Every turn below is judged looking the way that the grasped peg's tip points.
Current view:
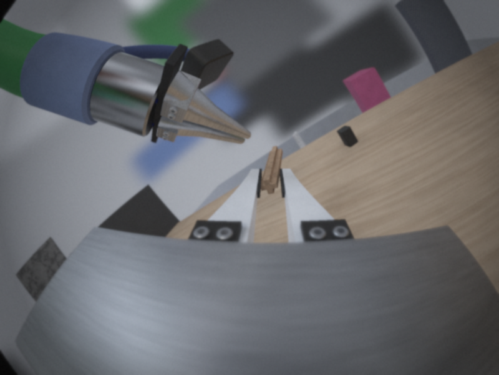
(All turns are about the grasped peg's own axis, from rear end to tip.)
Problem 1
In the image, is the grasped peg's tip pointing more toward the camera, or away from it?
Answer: Away
